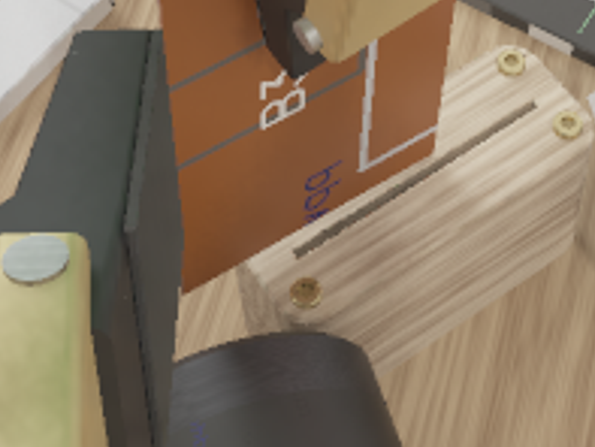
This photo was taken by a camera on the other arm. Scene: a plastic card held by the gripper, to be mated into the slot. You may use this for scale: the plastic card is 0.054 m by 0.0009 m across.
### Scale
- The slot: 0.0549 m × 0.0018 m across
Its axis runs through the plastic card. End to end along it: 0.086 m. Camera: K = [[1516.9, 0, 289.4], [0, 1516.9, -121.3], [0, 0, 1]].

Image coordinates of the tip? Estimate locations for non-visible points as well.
(311, 220)
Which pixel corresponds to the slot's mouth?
(418, 176)
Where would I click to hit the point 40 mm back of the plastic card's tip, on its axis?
(317, 89)
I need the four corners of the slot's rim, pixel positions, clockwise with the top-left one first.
(294, 249), (530, 101), (536, 107), (300, 256)
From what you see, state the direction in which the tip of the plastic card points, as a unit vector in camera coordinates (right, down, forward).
[-0.01, 0.69, 0.72]
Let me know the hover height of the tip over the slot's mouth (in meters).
0.0026 m
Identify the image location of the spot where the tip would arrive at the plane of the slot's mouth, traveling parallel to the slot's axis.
(312, 227)
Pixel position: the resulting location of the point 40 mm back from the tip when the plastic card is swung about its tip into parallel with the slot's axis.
(300, 103)
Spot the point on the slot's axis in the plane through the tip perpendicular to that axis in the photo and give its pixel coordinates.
(419, 169)
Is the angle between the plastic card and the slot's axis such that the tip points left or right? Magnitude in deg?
Left, 4 degrees
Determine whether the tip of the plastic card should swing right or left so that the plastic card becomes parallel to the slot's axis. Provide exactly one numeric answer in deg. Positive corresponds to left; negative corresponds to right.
-4
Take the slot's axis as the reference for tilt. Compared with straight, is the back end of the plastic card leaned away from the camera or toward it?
Away from the camera
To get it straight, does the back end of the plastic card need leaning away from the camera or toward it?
Toward the camera
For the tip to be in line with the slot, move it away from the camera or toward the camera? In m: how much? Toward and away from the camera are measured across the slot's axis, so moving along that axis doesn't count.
Away, 0.0098 m
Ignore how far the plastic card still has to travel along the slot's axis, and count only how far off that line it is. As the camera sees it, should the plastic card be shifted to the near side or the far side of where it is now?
the far side
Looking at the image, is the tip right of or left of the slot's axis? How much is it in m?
Left, 0.0198 m
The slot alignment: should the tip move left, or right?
Right
